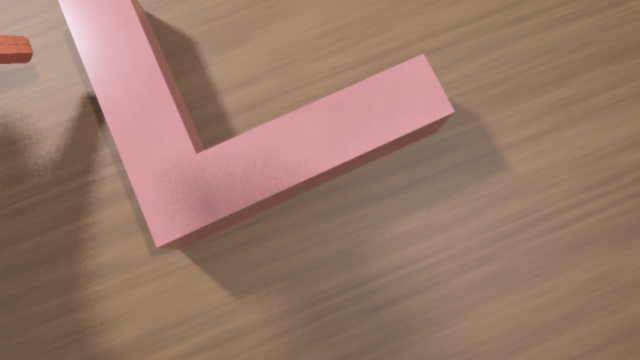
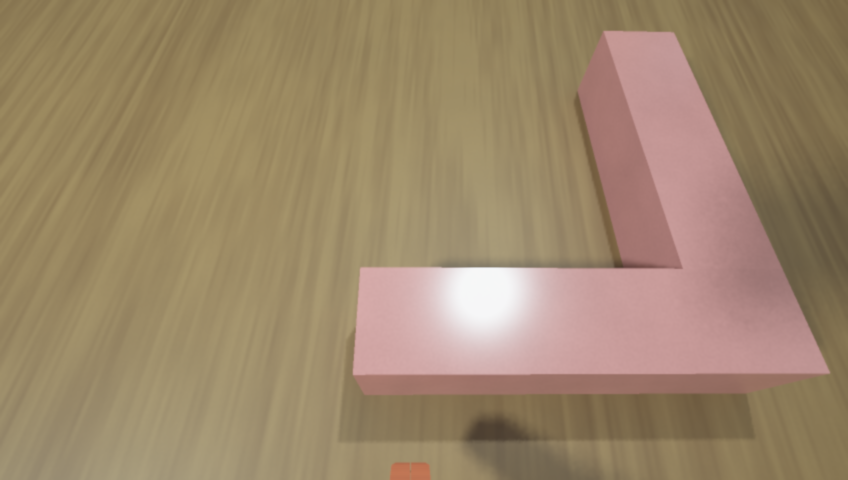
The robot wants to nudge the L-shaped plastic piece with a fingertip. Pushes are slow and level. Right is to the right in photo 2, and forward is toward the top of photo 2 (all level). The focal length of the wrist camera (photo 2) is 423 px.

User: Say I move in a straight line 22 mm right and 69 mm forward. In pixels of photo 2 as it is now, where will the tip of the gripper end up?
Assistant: [484, 222]

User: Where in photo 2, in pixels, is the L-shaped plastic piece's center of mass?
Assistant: [613, 241]

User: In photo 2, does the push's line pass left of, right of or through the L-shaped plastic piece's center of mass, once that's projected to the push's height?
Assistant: Left of it

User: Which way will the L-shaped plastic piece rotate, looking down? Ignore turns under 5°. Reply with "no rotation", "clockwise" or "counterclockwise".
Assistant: clockwise
